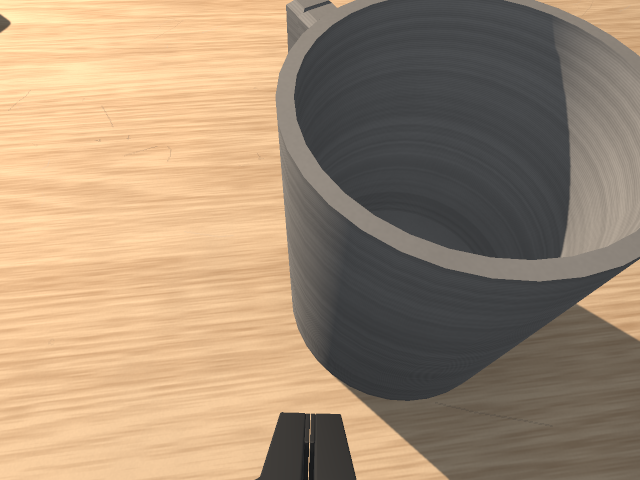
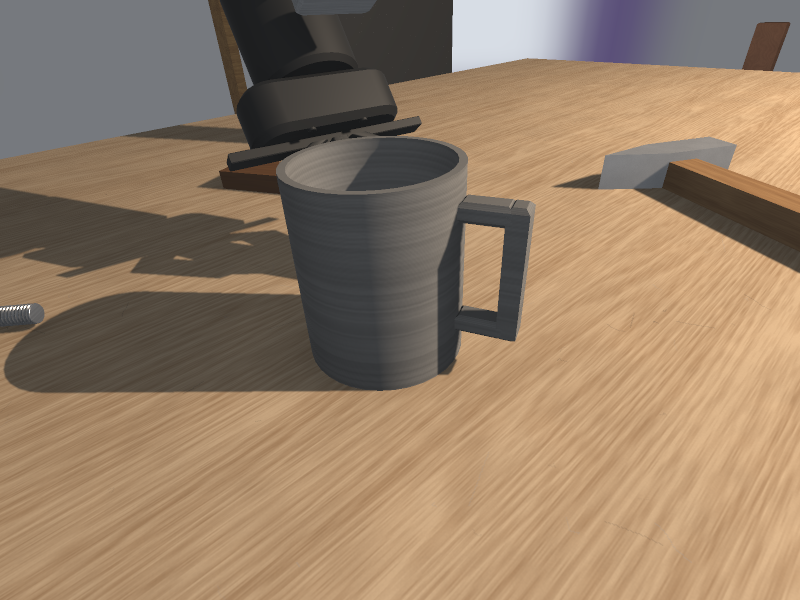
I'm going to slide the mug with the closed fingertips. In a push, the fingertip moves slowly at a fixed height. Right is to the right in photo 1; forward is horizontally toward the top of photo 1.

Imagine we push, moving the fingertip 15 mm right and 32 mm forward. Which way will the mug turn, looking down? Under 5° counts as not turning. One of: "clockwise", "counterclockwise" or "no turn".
no turn

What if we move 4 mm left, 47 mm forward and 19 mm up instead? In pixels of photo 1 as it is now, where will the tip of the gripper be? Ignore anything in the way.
(298, 272)

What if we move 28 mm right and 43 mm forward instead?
(392, 307)
